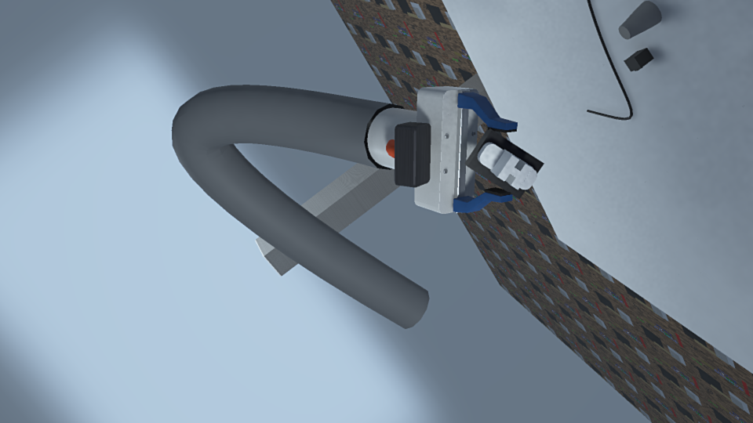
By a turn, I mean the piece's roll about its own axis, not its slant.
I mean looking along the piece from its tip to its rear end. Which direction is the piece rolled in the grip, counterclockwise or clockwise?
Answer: Clockwise
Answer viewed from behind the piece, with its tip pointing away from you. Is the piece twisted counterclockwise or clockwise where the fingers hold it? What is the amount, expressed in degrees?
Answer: 31 degrees counterclockwise
